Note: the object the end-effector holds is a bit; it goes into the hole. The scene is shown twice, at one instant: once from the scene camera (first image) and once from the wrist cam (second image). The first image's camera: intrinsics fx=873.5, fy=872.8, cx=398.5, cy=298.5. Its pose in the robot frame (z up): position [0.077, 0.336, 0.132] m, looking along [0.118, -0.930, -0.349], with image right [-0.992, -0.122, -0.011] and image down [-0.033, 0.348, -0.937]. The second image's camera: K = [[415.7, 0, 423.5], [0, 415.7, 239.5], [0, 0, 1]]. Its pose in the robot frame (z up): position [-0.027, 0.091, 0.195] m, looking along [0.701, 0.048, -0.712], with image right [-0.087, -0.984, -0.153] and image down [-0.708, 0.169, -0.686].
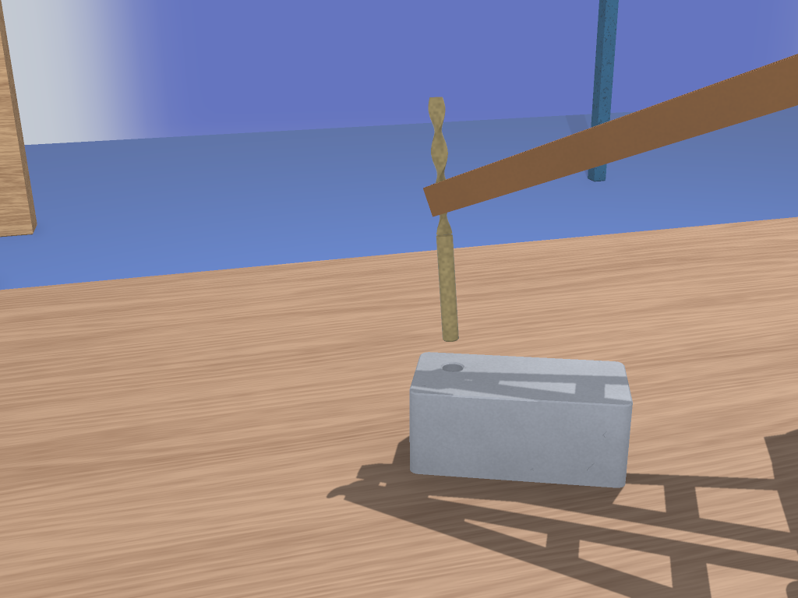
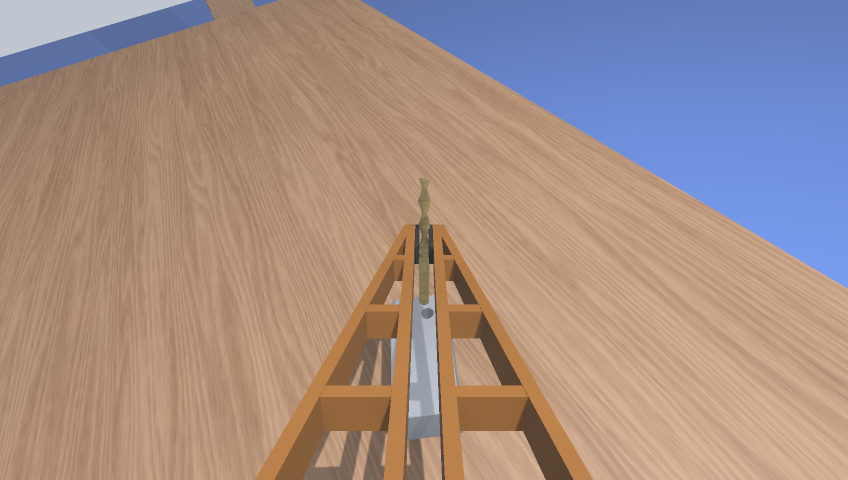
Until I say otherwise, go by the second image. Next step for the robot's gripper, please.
Swing the bit's top 10° left and 3° toward the camera, pivoting on its bottom. Shift the bit 0.6 mm toward the camera. Then slide it straight in.
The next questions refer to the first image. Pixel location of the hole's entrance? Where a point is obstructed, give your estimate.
(452, 366)
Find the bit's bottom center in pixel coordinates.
(450, 340)
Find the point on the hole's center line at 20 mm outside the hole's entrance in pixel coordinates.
(453, 302)
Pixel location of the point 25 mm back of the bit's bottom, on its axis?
(445, 254)
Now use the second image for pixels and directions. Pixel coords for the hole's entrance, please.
(427, 312)
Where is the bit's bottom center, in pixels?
(424, 301)
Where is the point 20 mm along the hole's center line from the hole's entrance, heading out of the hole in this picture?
(420, 288)
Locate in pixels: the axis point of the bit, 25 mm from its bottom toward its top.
(424, 264)
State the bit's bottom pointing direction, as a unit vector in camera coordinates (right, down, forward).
[0.00, 0.76, 0.65]
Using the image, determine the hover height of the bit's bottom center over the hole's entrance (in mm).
8.4 mm
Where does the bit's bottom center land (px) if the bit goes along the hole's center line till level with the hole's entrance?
(426, 311)
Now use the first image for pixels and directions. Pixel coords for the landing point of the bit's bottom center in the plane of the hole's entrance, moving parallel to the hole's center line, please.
(450, 367)
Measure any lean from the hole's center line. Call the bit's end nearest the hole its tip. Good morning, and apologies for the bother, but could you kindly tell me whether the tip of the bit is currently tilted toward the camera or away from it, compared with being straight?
Toward
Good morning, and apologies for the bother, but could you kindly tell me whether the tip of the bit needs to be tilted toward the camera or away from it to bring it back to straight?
Away
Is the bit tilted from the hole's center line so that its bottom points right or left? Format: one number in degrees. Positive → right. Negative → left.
+4
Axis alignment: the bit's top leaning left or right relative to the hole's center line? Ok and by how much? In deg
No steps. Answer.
Left, 4°
